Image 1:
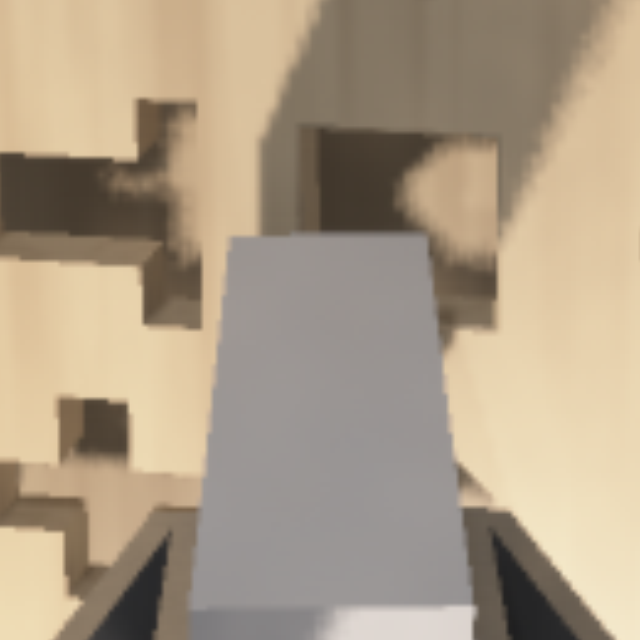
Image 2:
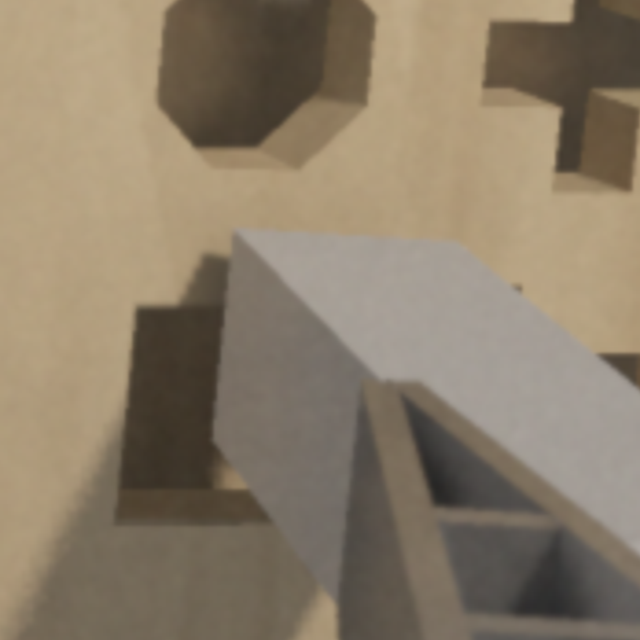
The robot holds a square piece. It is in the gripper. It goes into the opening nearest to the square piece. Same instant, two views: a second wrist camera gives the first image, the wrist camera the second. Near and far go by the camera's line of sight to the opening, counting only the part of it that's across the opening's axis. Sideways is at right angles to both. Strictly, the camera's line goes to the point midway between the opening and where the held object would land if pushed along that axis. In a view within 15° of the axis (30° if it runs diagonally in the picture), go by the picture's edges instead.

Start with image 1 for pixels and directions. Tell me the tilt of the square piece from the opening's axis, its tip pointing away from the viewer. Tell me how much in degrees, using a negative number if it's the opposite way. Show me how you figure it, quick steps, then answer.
Tip at [328, 326]
30 mm back along its center line: [330, 500]
If it were straight, that would be at [227, 499]
The difference has a component of 45.8 px toward the viewer
At about 14.54 px/mm, that's 45.8 / 14.54 = 3.1 mm
Its back end leans asin(3.1 / 30) = 6° that way, so its tip points away from the viewer
So: 6
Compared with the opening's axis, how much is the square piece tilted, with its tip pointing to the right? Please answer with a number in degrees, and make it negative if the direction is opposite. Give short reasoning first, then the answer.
Tip at [328, 326]
30 mm back along its center line: [330, 500]
If it were straight, that would be at [227, 499]
The difference has a component of 89.9 px to the right
At about 16.38 px/mm, that's 89.9 / 16.38 = 5.5 mm
Its back end leans asin(5.5 / 30) = 11° that way, so its tip points to the left
So: -11
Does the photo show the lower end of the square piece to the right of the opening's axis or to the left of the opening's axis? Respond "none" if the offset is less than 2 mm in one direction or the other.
none
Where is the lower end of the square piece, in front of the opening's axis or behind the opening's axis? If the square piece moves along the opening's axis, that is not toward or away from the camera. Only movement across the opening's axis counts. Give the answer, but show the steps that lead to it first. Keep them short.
Image 1: tip at [328, 326], opening at [397, 229]
Image 2: tip at [333, 341], opening at [231, 414]
Let g be the gap along the axis, d the offset away from image 1's camera, and s the offset to the right in image 1
s ≈ -0.8 mm
In image 1 it looks 8.6 mm out along the axis: 0.36 g + 0.93 d + 0.01 s = 8.6
In image 2 it looks 2.5 mm out along the axis: 0.51 g - 0.05 d - 0.86 s = 2.5
Solving: g = 4.3 mm, d = 7.6 mm
So: Behind
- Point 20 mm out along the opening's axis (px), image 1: [342, 325]
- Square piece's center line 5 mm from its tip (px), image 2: [355, 363]
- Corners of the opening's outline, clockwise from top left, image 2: [137, 307], [345, 308], [323, 519], [117, 521]
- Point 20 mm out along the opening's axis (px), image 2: [381, 517]
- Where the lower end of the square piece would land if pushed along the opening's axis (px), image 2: [302, 322]
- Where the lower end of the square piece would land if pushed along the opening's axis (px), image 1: [340, 306]
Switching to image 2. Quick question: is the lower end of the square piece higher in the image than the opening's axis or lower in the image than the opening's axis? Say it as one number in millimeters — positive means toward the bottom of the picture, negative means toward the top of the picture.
-7.6
